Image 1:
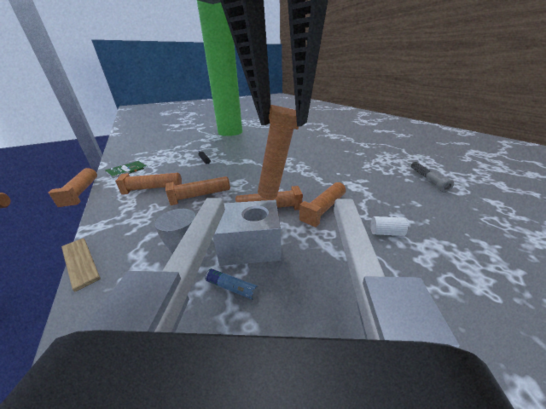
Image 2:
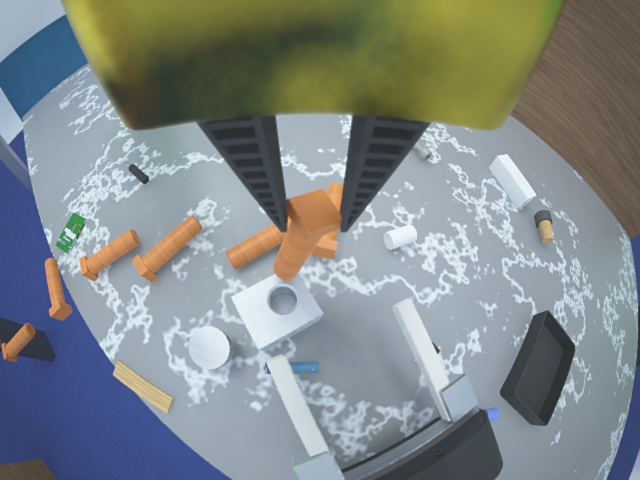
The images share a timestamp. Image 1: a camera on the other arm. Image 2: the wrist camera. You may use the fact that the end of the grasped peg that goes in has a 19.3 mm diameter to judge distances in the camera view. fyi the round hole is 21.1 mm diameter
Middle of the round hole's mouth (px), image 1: (255, 213)
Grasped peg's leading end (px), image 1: (267, 194)
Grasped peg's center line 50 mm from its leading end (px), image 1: (277, 145)
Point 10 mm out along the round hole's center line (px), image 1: (254, 203)
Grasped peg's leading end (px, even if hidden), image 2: (285, 269)
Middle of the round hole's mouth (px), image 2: (282, 299)
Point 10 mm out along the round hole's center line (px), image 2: (282, 295)
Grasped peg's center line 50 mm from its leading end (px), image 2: (302, 236)
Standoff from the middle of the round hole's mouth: 9 mm
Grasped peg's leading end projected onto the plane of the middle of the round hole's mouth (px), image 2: (285, 272)
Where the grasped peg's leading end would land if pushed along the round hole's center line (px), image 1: (267, 202)

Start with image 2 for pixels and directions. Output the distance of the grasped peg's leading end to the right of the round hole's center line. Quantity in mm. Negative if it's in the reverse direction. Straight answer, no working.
5

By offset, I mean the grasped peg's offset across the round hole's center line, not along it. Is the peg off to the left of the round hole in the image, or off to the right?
It's off to the right.

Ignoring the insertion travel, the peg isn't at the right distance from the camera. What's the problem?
It's too far from the camera.

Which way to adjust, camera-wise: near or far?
Near.

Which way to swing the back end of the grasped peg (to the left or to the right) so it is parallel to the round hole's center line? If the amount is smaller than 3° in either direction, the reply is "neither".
Left

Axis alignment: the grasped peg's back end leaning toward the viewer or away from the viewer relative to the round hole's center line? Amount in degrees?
Away, 1°

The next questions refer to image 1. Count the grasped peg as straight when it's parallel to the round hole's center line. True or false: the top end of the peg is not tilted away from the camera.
True

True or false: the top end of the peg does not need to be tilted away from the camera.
False

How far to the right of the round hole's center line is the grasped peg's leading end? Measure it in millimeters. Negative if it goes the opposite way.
12

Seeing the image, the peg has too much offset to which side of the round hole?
The right
